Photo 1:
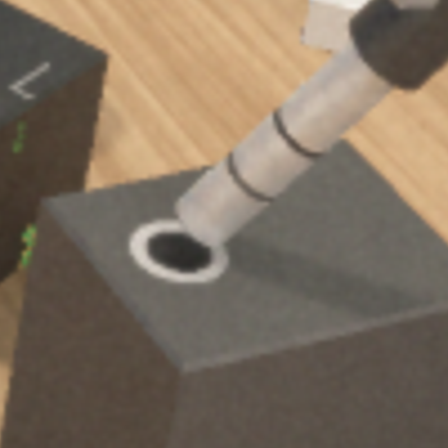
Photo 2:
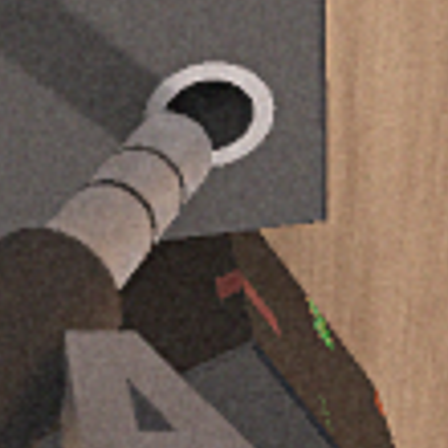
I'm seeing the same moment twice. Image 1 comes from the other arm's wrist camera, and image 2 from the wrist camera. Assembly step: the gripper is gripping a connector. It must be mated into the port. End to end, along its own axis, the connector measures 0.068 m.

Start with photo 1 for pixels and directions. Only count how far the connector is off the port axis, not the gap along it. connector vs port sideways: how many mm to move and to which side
1.1 mm, left
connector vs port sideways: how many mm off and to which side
1.1 mm, right
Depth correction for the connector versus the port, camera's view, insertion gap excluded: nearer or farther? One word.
nearer
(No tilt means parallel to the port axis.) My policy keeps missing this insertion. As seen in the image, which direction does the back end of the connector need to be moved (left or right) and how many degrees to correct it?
Left, 30 degrees
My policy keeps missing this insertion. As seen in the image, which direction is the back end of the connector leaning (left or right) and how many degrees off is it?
Right, 30 degrees
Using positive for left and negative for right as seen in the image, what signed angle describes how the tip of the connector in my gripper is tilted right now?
30°
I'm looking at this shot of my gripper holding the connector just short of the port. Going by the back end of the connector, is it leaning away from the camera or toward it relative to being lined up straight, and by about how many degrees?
Toward the camera, 3°
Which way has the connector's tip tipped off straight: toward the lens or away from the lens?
Away from the lens, by 3°.
